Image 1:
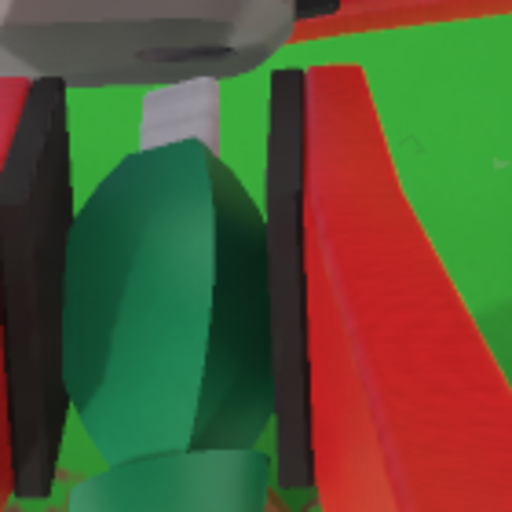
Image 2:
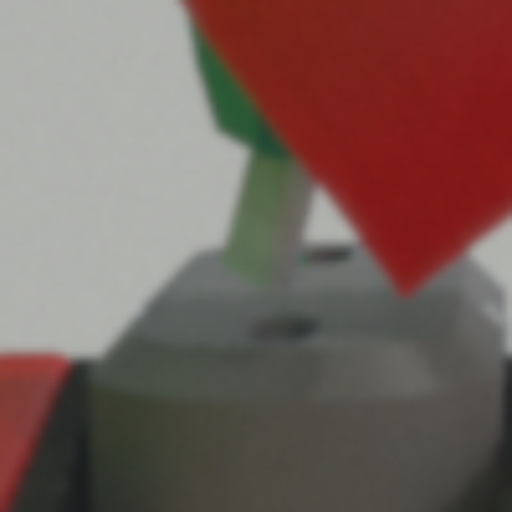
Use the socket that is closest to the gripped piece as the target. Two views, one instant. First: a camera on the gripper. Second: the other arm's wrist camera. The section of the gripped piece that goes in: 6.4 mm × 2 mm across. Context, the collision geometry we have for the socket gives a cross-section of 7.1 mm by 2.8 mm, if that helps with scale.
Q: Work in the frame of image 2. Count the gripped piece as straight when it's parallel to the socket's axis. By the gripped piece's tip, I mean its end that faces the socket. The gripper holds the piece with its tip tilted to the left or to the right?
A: The tip is tilted to the left.

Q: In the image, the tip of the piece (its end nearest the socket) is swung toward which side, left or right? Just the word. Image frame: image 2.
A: left

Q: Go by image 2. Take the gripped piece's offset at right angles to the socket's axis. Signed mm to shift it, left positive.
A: -1.4 mm
